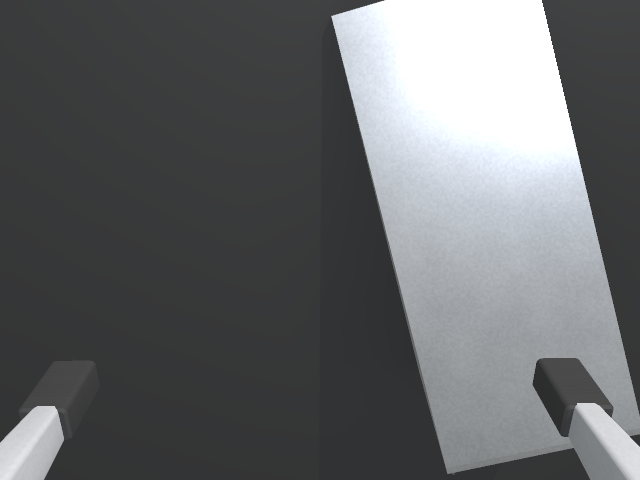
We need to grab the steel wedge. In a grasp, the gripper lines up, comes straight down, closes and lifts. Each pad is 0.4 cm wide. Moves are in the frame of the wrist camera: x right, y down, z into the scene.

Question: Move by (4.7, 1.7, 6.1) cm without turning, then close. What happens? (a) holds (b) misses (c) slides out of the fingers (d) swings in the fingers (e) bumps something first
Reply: c
